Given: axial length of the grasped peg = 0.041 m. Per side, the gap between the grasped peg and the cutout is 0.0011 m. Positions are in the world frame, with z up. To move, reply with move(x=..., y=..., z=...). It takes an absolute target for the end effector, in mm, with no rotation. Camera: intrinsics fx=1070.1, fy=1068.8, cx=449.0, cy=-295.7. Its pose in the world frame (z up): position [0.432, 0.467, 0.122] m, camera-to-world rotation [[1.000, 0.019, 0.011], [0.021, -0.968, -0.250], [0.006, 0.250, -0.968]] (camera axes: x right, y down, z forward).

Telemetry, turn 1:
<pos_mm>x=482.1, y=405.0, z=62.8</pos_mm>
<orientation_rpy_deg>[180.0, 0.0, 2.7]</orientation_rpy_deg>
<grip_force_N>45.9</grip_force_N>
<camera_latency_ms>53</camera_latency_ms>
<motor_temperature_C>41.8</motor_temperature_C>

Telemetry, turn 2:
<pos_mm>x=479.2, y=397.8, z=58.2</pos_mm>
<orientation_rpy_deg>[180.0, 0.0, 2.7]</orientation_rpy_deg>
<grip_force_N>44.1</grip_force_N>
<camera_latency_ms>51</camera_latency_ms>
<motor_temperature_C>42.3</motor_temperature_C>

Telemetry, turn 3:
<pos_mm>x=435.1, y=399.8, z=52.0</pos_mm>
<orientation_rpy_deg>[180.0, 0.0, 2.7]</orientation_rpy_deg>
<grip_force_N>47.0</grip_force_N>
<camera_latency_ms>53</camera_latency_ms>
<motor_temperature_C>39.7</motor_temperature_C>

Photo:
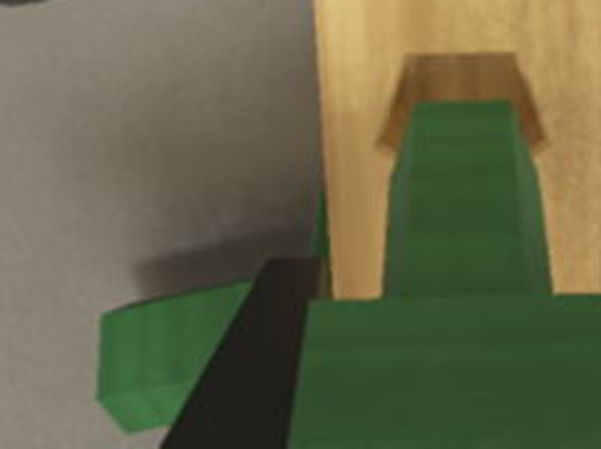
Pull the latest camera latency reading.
53 ms
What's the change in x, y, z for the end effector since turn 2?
x=-44.1, y=2.0, z=-6.2
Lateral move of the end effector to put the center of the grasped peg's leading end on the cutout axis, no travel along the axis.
move(x=435.1, y=399.8, z=52.0)
